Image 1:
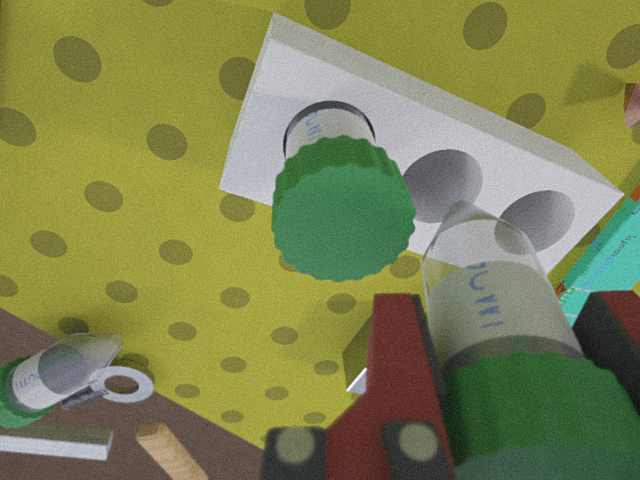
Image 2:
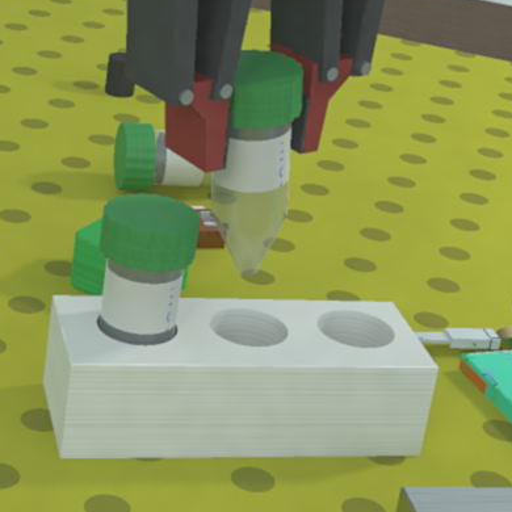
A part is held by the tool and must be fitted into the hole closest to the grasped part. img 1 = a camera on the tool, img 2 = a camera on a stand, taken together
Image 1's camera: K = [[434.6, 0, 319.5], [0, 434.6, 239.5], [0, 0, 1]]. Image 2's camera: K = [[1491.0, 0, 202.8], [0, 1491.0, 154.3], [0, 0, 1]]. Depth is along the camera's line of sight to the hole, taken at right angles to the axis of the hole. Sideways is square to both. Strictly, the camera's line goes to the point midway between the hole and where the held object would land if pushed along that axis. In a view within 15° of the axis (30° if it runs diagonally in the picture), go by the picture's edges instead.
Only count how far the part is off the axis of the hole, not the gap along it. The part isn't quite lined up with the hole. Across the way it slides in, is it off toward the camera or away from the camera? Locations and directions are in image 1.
toward
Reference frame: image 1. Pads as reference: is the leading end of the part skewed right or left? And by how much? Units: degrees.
Right, 7°
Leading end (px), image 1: (461, 209)
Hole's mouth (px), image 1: (440, 188)
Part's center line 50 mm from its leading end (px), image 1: (502, 353)
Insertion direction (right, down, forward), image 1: [-0.06, -0.61, 0.79]
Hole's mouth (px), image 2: (248, 327)
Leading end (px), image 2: (247, 270)
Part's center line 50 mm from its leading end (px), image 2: (251, 141)
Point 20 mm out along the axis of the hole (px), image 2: (256, 276)
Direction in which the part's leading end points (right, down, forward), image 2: [-0.01, 0.89, 0.45]
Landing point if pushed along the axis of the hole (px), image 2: (239, 321)
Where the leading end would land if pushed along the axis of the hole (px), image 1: (441, 175)
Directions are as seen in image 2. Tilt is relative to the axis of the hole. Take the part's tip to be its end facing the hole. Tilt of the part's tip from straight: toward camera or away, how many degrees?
Away, 6°
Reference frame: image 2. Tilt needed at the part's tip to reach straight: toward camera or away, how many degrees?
Toward, 6°
